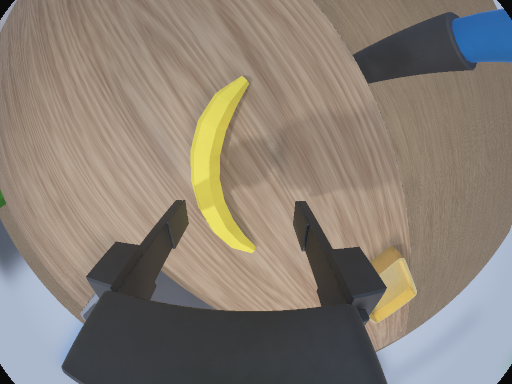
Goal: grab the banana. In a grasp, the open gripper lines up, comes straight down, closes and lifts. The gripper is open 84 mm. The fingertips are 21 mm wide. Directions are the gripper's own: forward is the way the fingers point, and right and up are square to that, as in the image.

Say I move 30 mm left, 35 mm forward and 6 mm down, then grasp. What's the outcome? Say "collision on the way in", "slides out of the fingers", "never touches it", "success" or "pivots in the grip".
success

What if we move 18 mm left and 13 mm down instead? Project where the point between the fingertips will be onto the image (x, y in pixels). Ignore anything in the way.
(217, 226)

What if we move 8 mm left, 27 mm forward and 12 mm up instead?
(231, 186)

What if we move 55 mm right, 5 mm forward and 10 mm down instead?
(307, 220)

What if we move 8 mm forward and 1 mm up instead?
(240, 207)

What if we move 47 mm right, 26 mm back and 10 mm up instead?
(310, 218)

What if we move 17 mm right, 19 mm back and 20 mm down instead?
(262, 249)
